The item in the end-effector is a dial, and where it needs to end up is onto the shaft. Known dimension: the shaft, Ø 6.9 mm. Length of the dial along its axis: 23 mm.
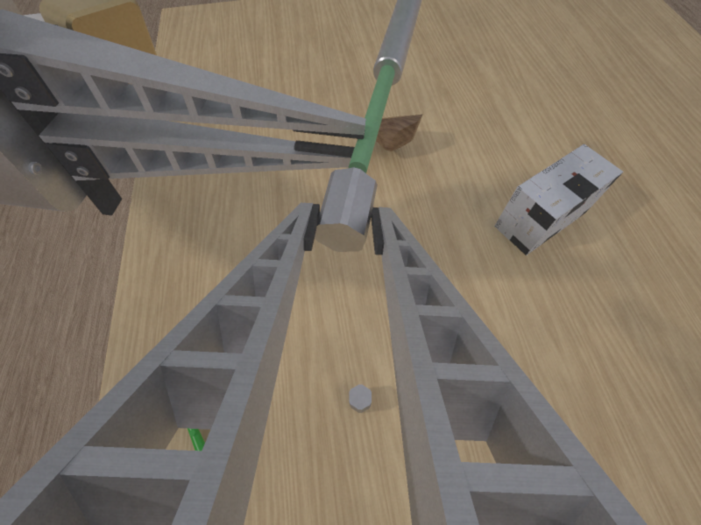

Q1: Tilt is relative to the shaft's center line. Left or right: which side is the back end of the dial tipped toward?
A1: Right
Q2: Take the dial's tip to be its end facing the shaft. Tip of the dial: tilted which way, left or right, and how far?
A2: 2.7° to the left
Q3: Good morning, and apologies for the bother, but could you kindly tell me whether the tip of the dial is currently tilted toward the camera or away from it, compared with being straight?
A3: Toward
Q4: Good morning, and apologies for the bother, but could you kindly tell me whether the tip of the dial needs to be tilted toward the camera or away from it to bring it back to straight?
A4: Away
